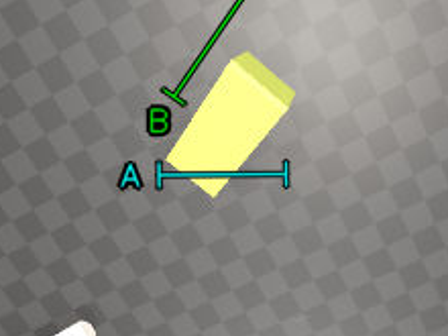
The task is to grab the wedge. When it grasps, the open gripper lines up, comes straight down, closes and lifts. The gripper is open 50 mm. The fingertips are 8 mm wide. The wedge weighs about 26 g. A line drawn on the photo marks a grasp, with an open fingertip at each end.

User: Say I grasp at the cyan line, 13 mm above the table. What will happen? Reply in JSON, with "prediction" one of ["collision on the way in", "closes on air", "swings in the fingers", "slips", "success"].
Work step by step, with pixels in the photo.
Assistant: Open fingertips: (159, 175) and (286, 174)
Way in: clear.
The fingers overlap it by 5 mm from their tips.
They meet a corner or a slope.
That's too steep for friction to hold.
Answer: {"prediction": "slips"}
